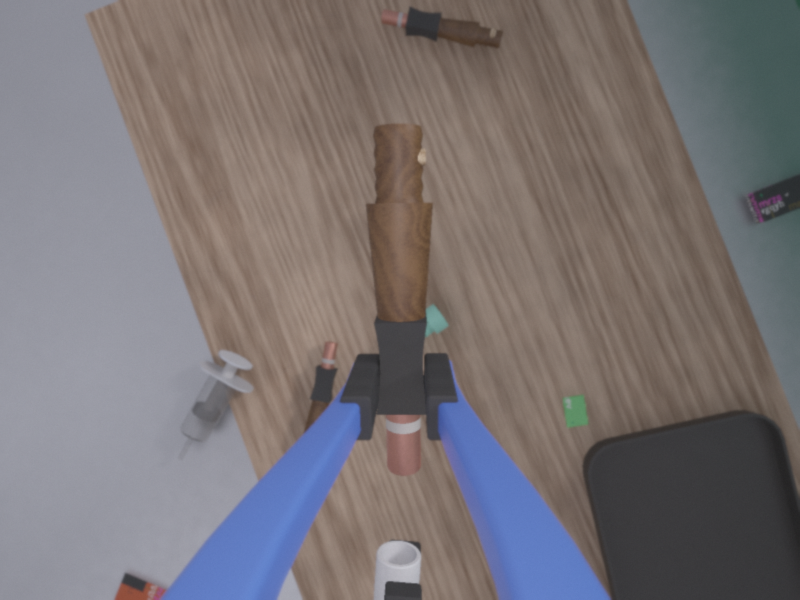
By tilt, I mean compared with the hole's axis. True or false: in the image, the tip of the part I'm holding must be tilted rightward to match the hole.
False
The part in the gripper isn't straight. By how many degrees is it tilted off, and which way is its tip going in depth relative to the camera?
6°, tip away from the camera
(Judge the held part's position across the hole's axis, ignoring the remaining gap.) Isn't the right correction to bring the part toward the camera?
No
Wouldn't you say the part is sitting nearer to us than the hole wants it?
Yes
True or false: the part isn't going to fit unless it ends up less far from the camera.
False
